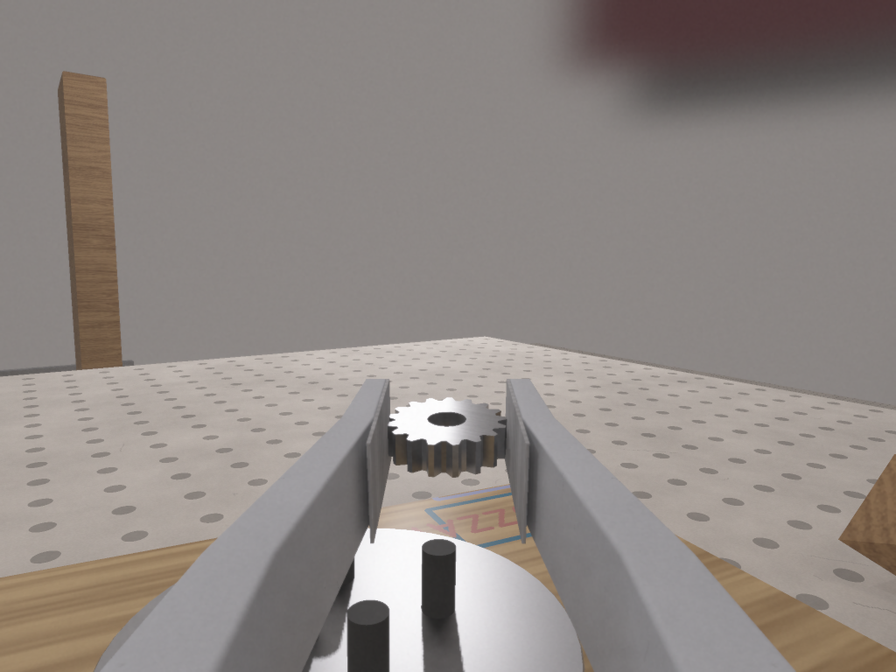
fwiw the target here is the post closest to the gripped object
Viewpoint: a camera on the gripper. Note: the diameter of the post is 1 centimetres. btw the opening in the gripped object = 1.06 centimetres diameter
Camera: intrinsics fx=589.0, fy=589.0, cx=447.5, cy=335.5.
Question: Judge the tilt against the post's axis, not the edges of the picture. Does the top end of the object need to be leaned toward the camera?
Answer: No
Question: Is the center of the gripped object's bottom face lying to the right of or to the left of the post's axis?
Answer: Right
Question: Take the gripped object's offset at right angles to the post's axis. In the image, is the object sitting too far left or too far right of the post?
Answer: Right
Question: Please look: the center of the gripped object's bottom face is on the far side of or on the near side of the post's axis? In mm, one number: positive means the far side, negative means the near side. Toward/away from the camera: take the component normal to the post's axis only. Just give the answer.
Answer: -4
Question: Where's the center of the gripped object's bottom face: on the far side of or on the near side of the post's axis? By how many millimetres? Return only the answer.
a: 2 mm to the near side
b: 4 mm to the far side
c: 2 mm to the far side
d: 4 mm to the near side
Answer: d
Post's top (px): [439, 546]
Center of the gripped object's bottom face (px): [446, 449]
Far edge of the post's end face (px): [439, 538]
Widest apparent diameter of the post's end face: 35 px
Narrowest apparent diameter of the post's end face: 17 px
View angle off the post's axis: 63°
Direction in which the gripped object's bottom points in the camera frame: [0.00, 0.97, 0.25]
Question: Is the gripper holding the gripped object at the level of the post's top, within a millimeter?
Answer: No
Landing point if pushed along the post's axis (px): [445, 554]
